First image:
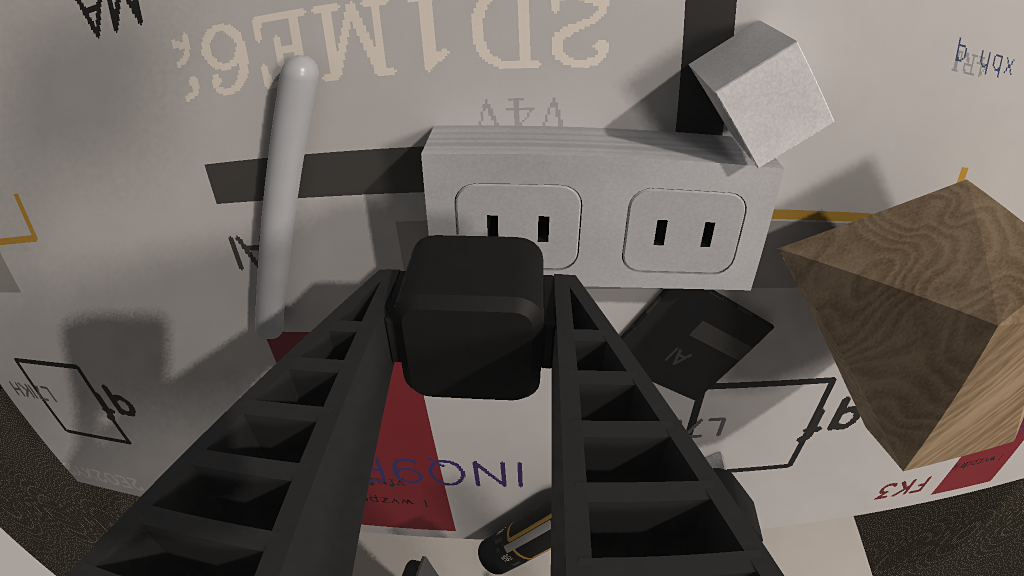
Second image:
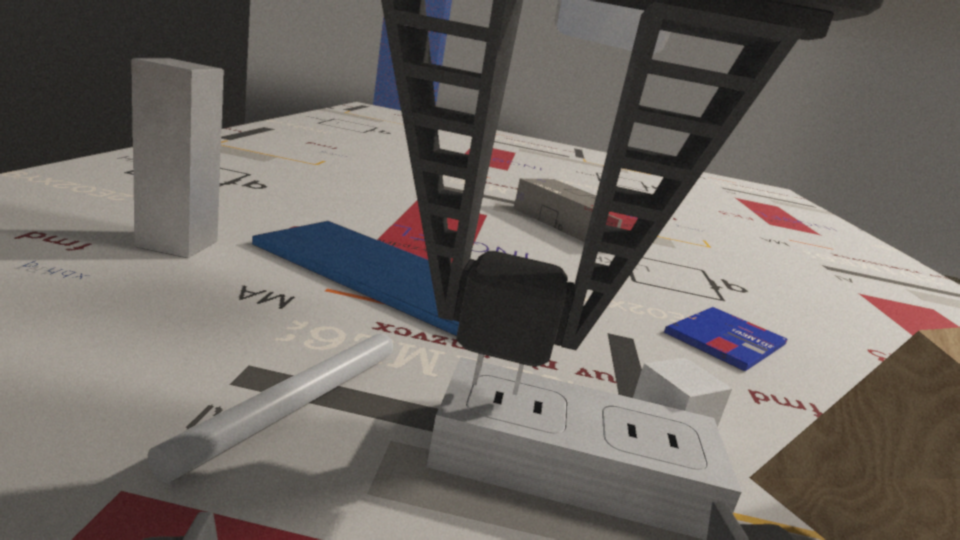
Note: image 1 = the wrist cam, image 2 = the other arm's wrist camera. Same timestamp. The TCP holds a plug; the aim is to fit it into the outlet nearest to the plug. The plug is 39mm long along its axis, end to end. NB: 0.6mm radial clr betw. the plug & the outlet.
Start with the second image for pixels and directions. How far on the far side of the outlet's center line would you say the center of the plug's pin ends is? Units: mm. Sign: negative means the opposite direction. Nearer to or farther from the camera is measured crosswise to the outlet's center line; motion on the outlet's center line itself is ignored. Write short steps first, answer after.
The second image: tip at (495, 385), outlet at (518, 402)
The first image: tip at (484, 245), outlet at (518, 228)
Let g be the gap along the axis, d the offset away from the second image's camera, and s the offset to the right in the second image
s ≈ -8.0 mm
In the second image it looks 3.2 mm out along the axis: 0.85 g + 0.52 d + 0.01 s = 3.2
In the first image it looks 4.5 mm out along the axis: 0.52 g - 0.85 d - 0.04 s = 4.5
Solving: g = 5.0 mm, d = -1.9 mm
Answer: -1.9
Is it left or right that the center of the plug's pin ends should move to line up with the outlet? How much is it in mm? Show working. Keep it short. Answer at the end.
Tip at (495, 385), outlet at (518, 402)
Gap along the axis ≈ 5.0 mm
Pushed straight in, it lands at (492, 399)
Its miss has a component of 25.6 px left
Scale that way ≈ 3.19 px/mm
Offset = 25.6 / 3.19 = 8.0 mm
Answer: right, 8.0 mm
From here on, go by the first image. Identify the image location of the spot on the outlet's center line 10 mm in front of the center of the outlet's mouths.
(516, 250)
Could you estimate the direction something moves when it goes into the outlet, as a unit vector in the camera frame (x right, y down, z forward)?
[0.05, -0.61, 0.79]
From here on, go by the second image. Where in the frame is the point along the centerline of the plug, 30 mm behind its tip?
(514, 298)
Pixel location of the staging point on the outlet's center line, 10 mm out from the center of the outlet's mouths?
(524, 375)
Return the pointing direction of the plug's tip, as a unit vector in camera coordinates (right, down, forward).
[-0.18, 0.92, 0.34]
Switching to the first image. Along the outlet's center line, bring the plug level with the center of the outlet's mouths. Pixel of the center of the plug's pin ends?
(486, 234)
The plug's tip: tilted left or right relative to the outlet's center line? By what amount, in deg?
0°
